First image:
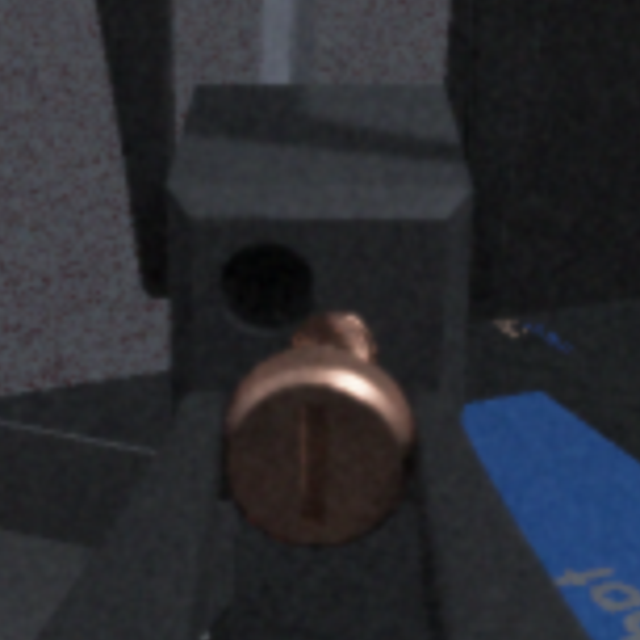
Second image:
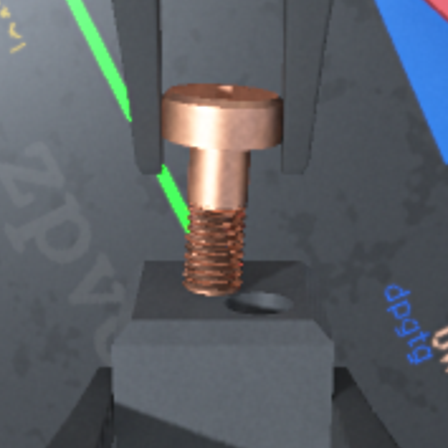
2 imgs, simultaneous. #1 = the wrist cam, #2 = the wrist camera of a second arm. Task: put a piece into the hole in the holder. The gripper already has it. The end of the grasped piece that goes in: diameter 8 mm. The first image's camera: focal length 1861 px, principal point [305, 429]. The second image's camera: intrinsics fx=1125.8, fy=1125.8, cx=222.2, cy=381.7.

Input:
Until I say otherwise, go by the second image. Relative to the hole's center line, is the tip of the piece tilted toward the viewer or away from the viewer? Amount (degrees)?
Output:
0°
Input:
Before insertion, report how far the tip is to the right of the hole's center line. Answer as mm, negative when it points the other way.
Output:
-6.1
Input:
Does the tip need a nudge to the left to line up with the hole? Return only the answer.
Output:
no
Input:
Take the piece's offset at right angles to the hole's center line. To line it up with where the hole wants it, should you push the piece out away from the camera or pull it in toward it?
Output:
Pull in
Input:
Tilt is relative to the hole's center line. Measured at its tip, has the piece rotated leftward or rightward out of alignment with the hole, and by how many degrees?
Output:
Leftward, 3°
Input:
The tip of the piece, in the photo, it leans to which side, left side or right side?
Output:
left
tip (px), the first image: [333, 352]
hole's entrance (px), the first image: [266, 290]
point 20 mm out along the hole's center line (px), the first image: [259, 369]
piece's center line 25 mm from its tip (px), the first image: [315, 462]
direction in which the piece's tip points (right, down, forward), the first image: [0.07, -0.38, 0.92]
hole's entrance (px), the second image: [258, 303]
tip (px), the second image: [212, 287]
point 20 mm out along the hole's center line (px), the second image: [260, 147]
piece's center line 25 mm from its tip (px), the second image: [223, 95]
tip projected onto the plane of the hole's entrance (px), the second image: [212, 289]
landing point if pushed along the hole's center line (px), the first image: [333, 350]
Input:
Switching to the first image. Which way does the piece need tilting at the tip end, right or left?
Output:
Left
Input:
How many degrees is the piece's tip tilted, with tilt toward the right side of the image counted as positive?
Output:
3°
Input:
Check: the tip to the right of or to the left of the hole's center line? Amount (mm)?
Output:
right, 6.2 mm
